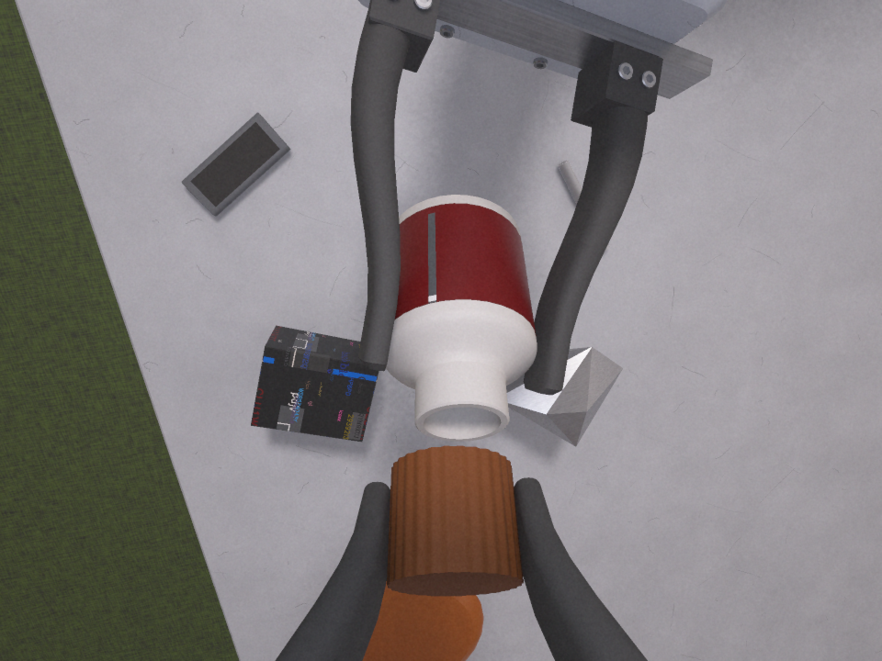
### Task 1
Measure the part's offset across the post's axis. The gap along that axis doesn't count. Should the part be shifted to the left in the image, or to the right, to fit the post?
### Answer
It should be shifted to the right.

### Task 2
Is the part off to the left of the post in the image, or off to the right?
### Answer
It's off to the left.

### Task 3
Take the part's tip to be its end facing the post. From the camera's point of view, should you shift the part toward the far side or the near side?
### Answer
The far side
